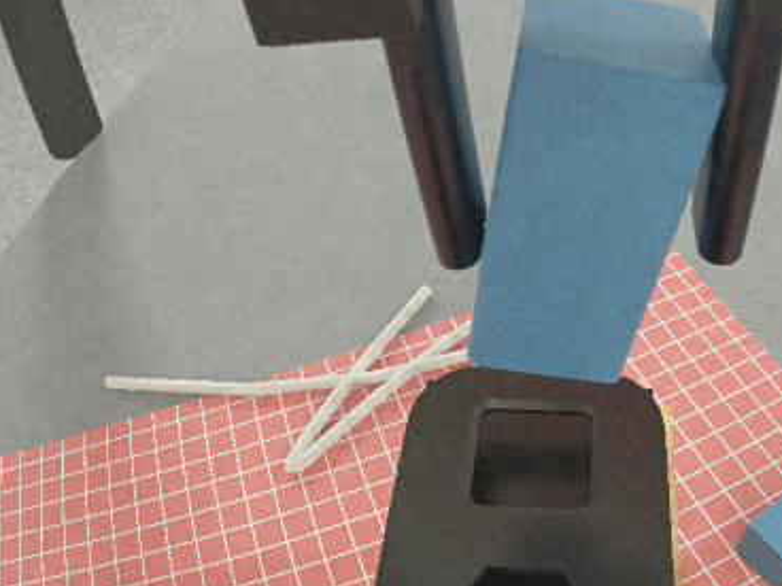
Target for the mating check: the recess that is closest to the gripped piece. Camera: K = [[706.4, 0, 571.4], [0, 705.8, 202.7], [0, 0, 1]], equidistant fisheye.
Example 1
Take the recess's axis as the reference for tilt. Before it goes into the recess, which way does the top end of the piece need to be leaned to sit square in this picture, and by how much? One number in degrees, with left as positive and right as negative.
11°
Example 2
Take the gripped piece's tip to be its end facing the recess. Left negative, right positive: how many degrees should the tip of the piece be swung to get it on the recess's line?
11°
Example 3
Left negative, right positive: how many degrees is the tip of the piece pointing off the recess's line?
-11°
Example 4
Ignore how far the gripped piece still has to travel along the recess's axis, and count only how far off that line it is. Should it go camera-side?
No.
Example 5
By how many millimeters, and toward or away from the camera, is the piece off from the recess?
5.1 mm toward the camera.
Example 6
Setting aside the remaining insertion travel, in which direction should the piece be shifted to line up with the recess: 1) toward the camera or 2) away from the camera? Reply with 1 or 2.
2
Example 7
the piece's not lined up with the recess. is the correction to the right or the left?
to the left
